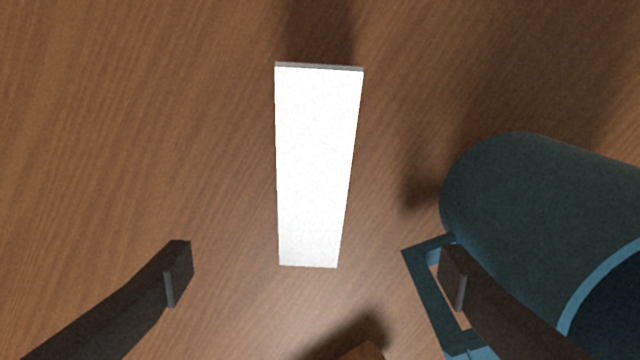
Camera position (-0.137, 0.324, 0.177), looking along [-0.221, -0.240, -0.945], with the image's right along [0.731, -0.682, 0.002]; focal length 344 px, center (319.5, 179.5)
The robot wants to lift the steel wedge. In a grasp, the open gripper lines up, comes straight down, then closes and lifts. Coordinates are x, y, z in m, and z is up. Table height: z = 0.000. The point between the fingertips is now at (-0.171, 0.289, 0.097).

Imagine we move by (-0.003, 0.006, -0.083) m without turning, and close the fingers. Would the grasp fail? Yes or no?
No

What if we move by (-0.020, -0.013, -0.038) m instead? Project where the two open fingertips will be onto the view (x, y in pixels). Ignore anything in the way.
(220, 257) and (386, 259)

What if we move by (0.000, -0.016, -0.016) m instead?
(249, 262) and (452, 265)
